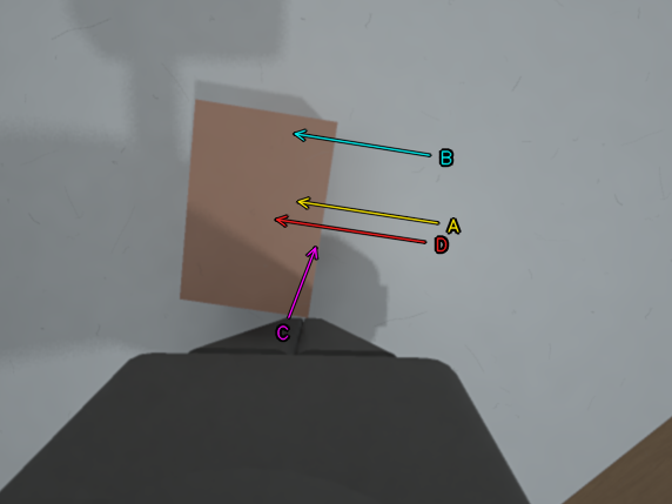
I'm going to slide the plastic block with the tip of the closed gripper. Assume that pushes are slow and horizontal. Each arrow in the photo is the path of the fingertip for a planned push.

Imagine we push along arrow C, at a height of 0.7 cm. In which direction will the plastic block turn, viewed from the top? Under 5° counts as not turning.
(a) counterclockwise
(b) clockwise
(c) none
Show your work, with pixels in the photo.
The push goes from [288, 317] to [315, 248].
In the photo, it goes mostly up.
The center of mass is at [269, 203]. Projected to the push's height, it's at [277, 196].
The push's line passes right of the center of mass.
Pushing up, right of the center of mass, turns it counterclockwise.
Answer: a
